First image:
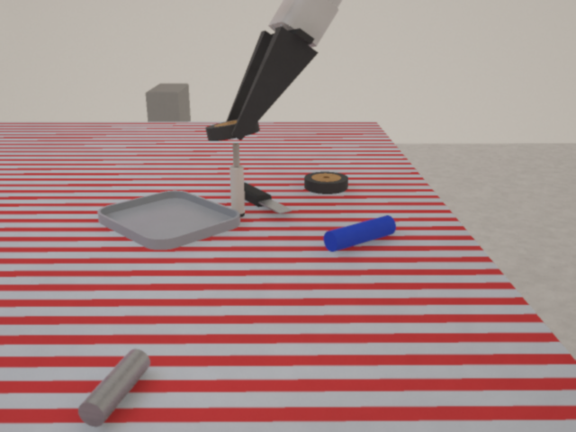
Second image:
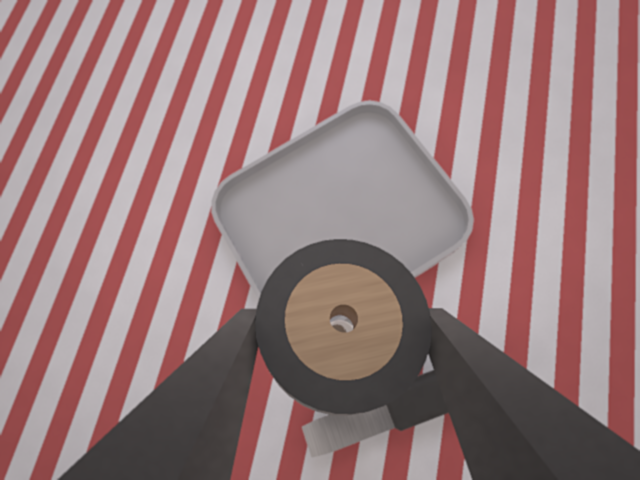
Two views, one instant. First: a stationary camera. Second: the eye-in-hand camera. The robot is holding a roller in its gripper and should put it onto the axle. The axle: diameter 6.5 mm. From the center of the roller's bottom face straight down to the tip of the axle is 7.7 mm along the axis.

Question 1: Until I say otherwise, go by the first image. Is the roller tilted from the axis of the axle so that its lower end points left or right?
Right
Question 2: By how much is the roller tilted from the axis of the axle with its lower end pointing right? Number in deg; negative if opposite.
10
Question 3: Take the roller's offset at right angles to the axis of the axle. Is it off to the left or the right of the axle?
left
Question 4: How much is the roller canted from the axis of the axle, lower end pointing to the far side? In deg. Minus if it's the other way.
-6
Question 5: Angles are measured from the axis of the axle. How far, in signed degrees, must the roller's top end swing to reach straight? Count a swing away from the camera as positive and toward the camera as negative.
-6°
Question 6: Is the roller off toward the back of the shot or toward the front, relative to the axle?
Toward the back
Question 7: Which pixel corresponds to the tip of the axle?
(235, 143)
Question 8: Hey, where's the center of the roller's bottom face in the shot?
(234, 135)
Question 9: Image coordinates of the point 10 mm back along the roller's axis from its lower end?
(232, 125)
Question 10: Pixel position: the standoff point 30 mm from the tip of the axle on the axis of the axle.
(234, 113)
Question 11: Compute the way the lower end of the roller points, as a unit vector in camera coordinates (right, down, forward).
[0.18, 0.95, 0.27]
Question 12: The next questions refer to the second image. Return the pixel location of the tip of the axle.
(337, 333)
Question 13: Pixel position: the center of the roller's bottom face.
(340, 328)
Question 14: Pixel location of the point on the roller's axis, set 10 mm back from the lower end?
(343, 320)
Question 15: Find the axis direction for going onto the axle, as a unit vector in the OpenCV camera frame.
[0.08, 0.28, 0.95]
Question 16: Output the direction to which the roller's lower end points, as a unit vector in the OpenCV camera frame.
[-0.04, 0.43, 0.90]
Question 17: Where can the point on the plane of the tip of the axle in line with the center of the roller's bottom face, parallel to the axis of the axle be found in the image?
(341, 329)
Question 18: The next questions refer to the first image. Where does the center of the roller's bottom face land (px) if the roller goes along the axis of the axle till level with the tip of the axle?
(234, 143)
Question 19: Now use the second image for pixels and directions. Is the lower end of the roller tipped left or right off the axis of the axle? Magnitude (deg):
Left, 7 degrees
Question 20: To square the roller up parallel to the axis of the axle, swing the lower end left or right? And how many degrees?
Right, 7 degrees
